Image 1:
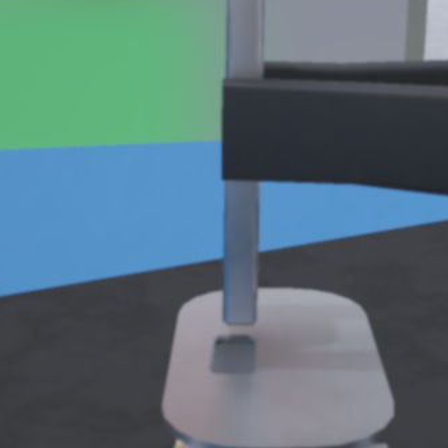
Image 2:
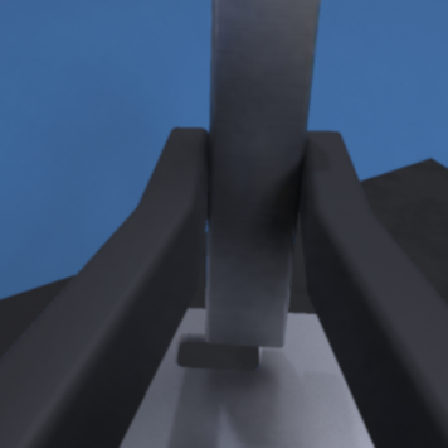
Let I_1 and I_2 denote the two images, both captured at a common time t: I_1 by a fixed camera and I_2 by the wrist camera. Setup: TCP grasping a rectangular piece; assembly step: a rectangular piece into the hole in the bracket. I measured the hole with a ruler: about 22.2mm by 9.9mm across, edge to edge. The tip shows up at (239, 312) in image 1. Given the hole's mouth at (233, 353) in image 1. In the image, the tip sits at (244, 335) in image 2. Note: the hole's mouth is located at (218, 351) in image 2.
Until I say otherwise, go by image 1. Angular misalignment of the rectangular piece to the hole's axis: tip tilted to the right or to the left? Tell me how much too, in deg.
0°
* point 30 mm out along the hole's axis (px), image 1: (235, 235)
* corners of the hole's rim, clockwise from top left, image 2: (180, 334), (259, 338), (259, 369), (175, 365)
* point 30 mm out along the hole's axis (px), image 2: (218, 266)
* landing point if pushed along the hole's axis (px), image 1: (239, 342)
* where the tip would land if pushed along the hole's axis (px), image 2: (244, 356)
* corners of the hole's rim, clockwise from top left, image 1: (214, 335), (254, 335), (254, 372), (211, 373)
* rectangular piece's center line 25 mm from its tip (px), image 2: (249, 261)
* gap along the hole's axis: 8.0 mm
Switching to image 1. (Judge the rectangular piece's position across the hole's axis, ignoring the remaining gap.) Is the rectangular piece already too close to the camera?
No
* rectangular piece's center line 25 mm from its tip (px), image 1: (241, 214)
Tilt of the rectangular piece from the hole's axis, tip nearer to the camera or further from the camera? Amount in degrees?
1° nearer
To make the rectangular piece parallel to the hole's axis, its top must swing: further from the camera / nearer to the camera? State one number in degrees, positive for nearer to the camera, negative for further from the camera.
1
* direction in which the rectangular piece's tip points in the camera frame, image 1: [-0.05, 0.96, 0.26]
